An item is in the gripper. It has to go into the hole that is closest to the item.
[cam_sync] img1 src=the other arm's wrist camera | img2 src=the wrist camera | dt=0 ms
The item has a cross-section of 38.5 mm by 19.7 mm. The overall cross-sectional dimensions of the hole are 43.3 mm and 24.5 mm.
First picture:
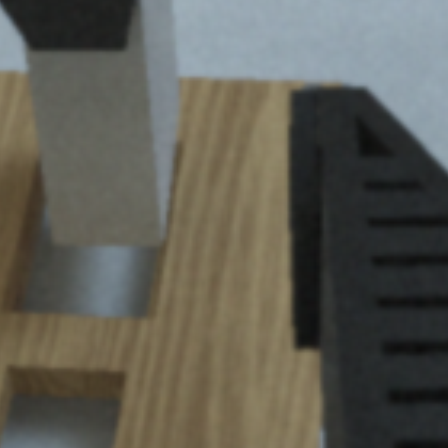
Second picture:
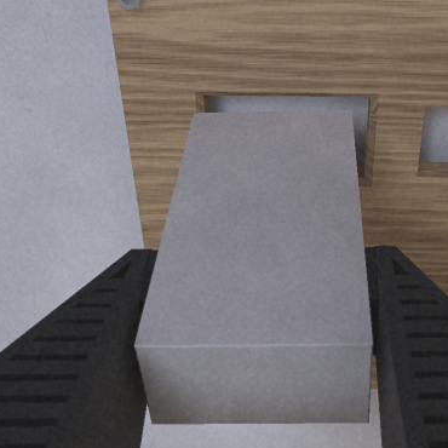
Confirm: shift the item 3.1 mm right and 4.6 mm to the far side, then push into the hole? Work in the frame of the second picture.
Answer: Yes. It's already straight, so go ahead.
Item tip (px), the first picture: (119,171)
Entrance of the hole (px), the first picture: (96,222)
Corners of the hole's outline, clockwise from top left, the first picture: (50,141), (173,146), (146,311), (12,305)
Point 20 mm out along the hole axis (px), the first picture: (87,145)
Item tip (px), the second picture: (274,146)
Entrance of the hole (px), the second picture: (286,141)
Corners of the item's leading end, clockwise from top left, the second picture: (193,112), (351,109), (350,178), (202,180)
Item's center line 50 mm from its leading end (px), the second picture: (264,274)
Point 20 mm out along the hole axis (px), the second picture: (284,182)
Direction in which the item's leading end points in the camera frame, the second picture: [0.02, -0.61, 0.79]
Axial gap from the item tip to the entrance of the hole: 10.9 mm
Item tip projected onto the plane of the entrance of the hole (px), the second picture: (276,125)
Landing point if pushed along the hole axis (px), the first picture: (123,212)
